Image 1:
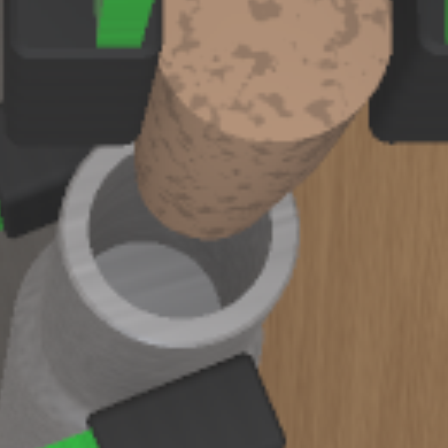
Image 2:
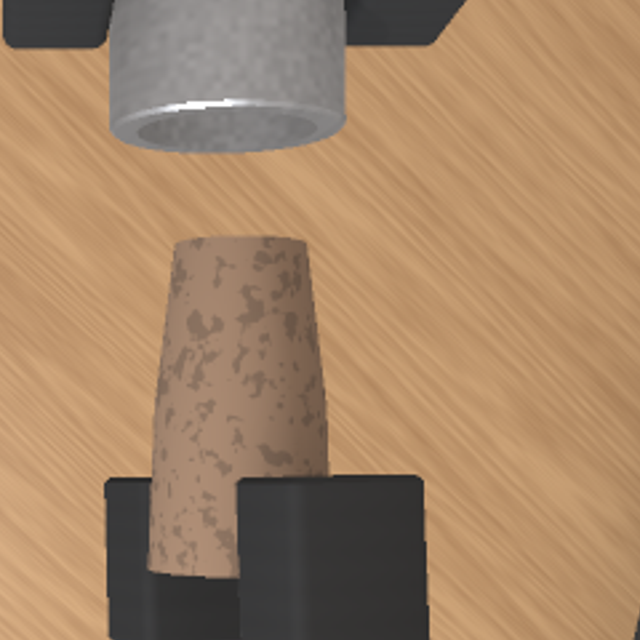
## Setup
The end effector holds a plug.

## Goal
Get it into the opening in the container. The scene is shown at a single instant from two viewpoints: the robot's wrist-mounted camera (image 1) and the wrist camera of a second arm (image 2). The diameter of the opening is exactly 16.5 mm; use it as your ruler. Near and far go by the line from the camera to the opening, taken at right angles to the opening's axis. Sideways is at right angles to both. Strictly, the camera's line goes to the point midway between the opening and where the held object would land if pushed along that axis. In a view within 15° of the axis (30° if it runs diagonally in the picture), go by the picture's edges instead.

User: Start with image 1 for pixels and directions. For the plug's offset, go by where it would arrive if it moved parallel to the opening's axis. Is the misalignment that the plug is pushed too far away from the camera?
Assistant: Yes
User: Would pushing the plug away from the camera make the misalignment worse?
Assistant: Yes
